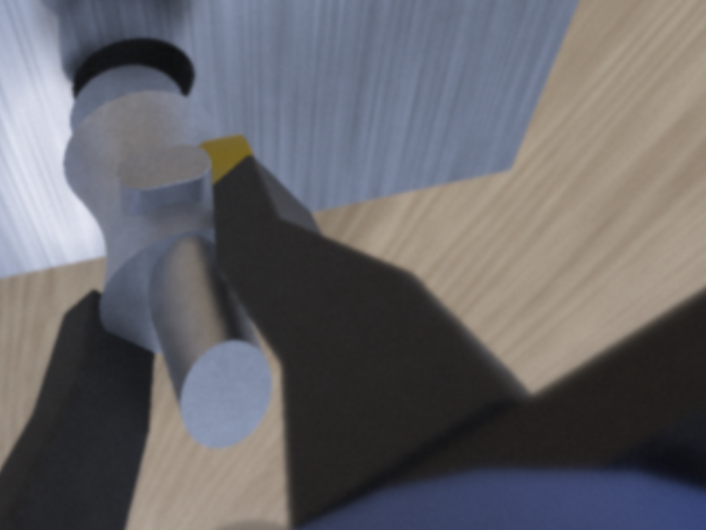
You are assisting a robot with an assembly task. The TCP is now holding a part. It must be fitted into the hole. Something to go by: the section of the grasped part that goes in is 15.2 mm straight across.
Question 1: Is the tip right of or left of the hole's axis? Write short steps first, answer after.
Tip at [126, 112], hole at [134, 84]
Gap along the axis ≈ 3.6 mm
Pushed straight in, it lands at [122, 92]
Its miss has a component of 13.3 px left
Scale that way ≈ 7.57 px/mm
Offset = 13.3 / 7.57 = 1.8 mm
Answer: Left
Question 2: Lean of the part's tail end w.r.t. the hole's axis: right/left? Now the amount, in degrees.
5 degrees right
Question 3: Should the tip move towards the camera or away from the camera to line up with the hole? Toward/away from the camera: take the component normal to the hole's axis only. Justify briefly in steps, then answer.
Tip at [126, 112], hole at [134, 84]
Gap along the axis ≈ 3.6 mm
Pushed straight in, it lands at [122, 92]
Its miss has a component of 5.4 px away from the camera
Scale that way ≈ 5.22 px/mm
Offset = 5.4 / 5.22 = 1.0 mm
Answer: Towards
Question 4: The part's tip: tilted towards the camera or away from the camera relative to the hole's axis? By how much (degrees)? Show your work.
Tip at [126, 112]
30 mm back along its center line: [184, 279]
If it were straight, that would be at [168, 311]
The difference has a component of 23.4 px towards the camera
At about 4.31 px/mm, that's 23.4 / 4.31 = 5.4 mm
Its tail end leans asin(5.4 / 30) = 10° that way, so its tip points away from the camera
Answer: 10 degrees away
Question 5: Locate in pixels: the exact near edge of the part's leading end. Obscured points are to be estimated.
[115, 67]
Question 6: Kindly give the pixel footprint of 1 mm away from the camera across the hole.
5.3
